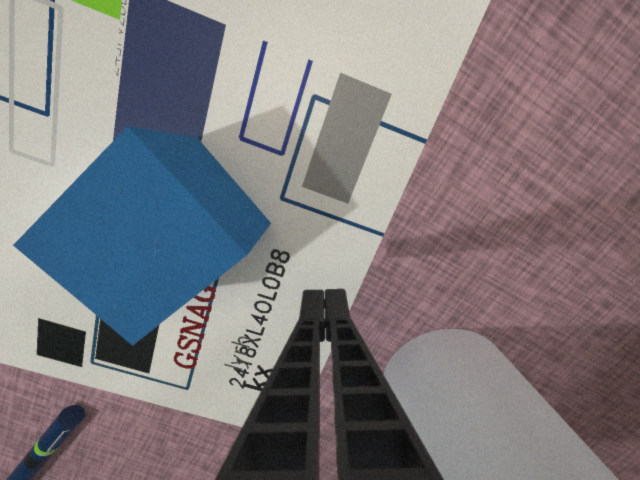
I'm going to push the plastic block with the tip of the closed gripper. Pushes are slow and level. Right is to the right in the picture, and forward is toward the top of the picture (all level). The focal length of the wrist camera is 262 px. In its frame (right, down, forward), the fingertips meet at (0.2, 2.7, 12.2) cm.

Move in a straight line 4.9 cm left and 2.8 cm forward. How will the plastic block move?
It slides, and turns counterclockwise by about 15° (seen from above).

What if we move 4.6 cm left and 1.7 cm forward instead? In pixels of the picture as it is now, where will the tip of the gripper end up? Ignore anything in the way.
(221, 265)

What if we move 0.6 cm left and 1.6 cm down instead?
(312, 283)

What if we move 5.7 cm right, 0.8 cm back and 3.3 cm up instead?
(486, 367)

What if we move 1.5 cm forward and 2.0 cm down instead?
(324, 253)
